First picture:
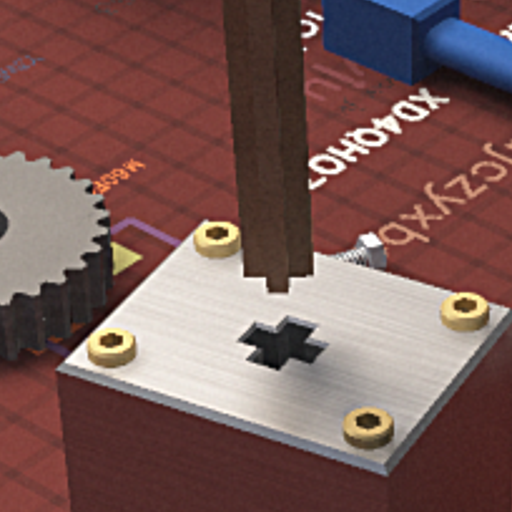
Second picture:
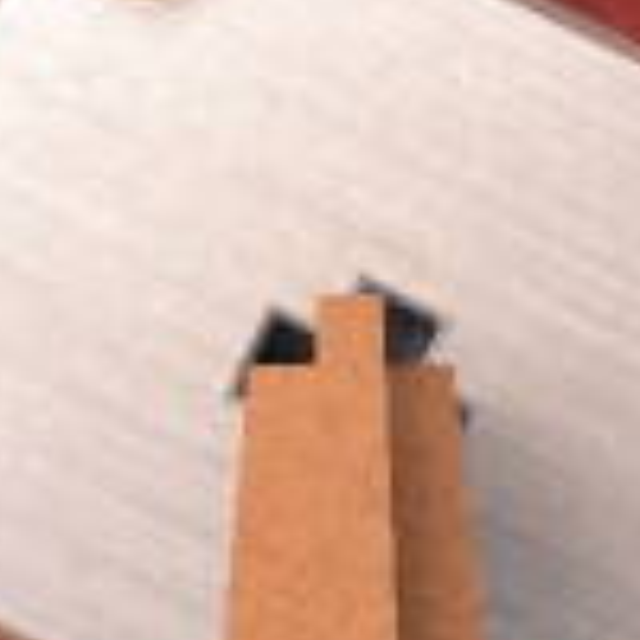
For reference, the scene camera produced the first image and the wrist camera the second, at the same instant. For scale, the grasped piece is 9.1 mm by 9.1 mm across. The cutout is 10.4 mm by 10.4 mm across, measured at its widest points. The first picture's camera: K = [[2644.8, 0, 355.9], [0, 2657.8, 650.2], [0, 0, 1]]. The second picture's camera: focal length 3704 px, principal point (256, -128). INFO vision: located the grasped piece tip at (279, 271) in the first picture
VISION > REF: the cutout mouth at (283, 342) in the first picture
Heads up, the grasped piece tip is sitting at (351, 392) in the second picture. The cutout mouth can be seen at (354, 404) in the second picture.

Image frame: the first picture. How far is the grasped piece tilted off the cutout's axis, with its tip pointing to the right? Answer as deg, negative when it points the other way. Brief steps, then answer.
Tip at (279, 271)
30 mm back along its center line: (267, 91)
If it were straight, that would be at (271, 67)
The difference has a component of 4.8 px to the left
At about 8.18 px/mm, that's 4.8 / 8.18 = 0.6 mm
Its rear end leans asin(0.6 / 30) = 1° that way, so its tip points to the right
=> 1
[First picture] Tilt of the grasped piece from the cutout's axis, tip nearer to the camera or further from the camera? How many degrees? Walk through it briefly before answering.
Tip at (279, 271)
30 mm back along its center line: (267, 91)
If it were straight, that would be at (271, 67)
The difference has a component of 21.1 px nearer to the camera
At about 4.26 px/mm, that's 21.1 / 4.26 = 5.0 mm
Its rear end leans asin(5.0 / 30) = 10° that way, so its tip points further from the camera
=> further, 10°
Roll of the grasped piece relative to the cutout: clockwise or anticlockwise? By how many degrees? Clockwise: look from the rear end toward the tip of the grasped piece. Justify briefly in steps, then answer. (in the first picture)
Across its tip, its midline runs from (244, 272) to (313, 271)
Matched to the cutout, that would run from (248, 260) to (309, 282)
So it's rolled about 27° anticlockwise
=> anticlockwise, 27°
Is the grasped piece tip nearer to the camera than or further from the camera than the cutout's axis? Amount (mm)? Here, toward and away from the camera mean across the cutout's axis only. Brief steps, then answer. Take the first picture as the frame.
Tip at (279, 271), cutout at (283, 342)
Gap along the axis ≈ 10.1 mm
Pushed straight in, it lands at (281, 334)
Its miss has a component of 7.6 px further from the camera
Scale that way ≈ 4.46 px/mm
Offset = 7.6 / 4.46 = 1.7 mm
=> further, 1.7 mm
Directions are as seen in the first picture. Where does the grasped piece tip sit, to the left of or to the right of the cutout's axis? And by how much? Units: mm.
left, 0.2 mm
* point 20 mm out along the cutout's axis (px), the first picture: (278, 214)
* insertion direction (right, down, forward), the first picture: [0.01, 0.74, 0.68]
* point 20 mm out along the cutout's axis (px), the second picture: (360, 459)
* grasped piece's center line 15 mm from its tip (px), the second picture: (352, 493)
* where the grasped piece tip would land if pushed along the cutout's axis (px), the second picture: (348, 368)
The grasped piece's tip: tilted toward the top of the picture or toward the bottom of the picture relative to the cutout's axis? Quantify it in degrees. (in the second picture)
up, 10°
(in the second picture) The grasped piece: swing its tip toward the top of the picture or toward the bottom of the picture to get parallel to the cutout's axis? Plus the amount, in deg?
down, 10°
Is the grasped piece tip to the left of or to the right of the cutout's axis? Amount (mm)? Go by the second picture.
left, 0.3 mm
